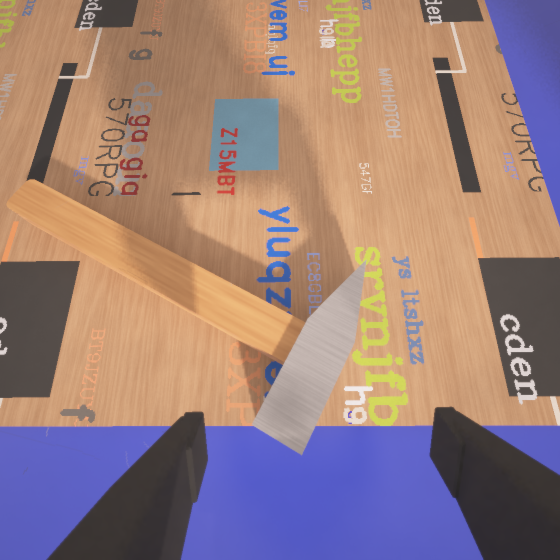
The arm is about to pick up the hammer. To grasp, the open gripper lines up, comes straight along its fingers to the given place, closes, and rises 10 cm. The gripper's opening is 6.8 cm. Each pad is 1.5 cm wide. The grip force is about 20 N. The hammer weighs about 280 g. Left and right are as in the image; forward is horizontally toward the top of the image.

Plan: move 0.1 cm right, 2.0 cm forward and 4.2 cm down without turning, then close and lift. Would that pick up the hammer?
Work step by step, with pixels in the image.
Open fingertips: (232, 377) and (387, 374)
Their height above the table: 0.9 cm
Way in: clear.
The fingers overlap it by 2.1 cm from their tips.
Width at the pads: 3.4 cm
Once gripped, the pads press on it head-on.
Weight: about 280 g
Center of mass: (293, 349)
The pads can hold that.
Answer: Yes
